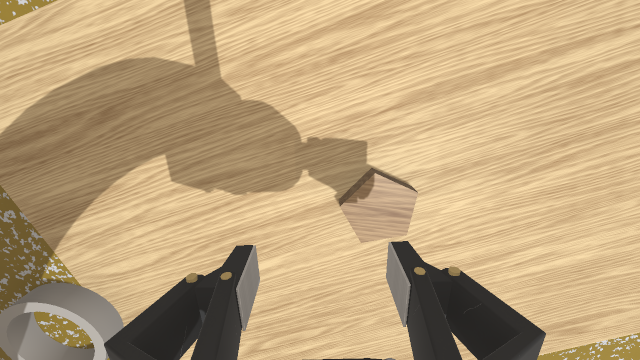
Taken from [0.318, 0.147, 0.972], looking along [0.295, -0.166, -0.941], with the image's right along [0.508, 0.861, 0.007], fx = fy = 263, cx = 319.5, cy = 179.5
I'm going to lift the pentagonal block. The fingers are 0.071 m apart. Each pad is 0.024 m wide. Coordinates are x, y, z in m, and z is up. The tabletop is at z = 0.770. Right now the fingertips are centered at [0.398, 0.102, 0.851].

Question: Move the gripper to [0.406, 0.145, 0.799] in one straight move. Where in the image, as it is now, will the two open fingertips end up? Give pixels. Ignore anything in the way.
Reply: [328, 200] and [427, 197]

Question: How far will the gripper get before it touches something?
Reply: All the way
